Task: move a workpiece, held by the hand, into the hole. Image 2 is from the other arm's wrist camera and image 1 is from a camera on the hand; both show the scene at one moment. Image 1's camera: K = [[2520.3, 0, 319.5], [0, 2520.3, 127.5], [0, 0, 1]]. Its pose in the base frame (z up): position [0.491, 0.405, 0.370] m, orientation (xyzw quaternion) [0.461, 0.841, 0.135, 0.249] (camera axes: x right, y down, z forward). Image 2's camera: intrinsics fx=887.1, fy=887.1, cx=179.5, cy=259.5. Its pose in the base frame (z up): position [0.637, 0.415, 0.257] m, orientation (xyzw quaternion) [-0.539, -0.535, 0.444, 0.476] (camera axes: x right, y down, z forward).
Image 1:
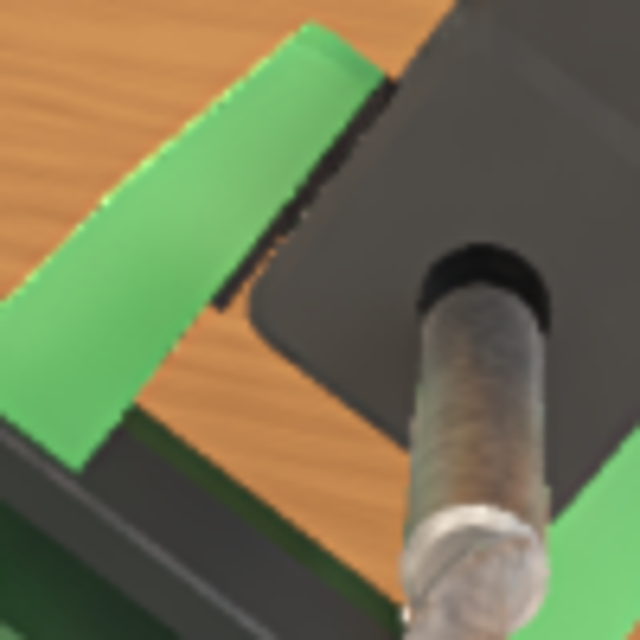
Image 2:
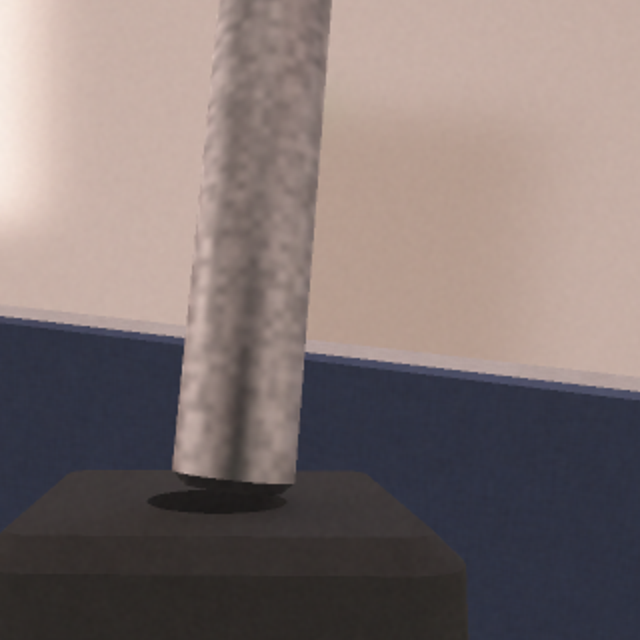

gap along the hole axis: 1.0 mm
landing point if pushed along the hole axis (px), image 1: (483, 332)

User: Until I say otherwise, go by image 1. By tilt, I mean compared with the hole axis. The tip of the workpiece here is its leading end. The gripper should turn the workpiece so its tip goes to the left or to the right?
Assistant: So the tip goes to the right.

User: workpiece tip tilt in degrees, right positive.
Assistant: -7
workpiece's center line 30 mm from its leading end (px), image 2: (272, 33)
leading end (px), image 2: (232, 488)
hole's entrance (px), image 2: (216, 500)
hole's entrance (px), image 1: (484, 308)
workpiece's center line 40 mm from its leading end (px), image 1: (473, 608)
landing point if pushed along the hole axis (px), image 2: (232, 504)
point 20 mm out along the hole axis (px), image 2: (214, 189)
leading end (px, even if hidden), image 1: (481, 337)

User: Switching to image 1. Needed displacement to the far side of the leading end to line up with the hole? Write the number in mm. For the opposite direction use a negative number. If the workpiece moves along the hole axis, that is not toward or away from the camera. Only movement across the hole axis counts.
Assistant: -1.6

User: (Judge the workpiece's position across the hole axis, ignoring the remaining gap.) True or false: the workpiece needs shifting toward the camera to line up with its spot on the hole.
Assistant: True
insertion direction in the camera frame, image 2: [0.00, 1.00, -0.10]
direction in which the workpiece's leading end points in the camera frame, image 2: [-0.10, 0.98, -0.16]

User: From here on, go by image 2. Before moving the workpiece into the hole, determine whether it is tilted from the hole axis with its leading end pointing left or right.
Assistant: left
